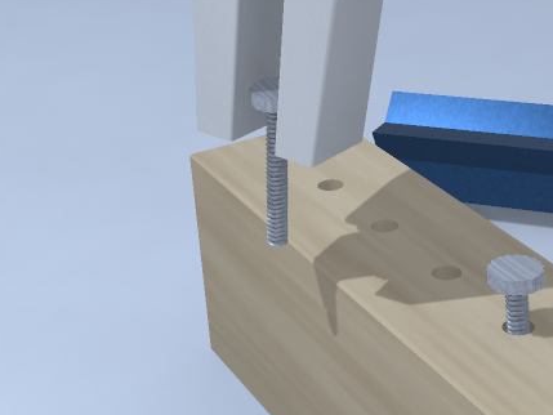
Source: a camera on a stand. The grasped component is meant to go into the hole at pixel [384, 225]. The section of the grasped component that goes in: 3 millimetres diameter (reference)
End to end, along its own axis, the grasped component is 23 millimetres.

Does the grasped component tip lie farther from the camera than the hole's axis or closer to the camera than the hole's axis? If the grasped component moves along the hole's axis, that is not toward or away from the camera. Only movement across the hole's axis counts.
closer
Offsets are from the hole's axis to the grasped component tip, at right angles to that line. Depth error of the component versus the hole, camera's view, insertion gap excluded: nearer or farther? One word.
nearer
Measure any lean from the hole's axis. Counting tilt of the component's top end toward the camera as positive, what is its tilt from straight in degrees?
3°
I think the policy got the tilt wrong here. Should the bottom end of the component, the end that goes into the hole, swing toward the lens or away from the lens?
toward
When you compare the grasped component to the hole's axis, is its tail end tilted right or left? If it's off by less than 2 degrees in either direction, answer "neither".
right
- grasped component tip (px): [277, 242]
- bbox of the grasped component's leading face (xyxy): [266, 236, 287, 247]
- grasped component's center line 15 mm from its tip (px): [277, 144]
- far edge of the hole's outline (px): [383, 219]
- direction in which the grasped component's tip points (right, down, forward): [0.01, 0.94, 0.34]
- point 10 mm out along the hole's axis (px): [380, 163]
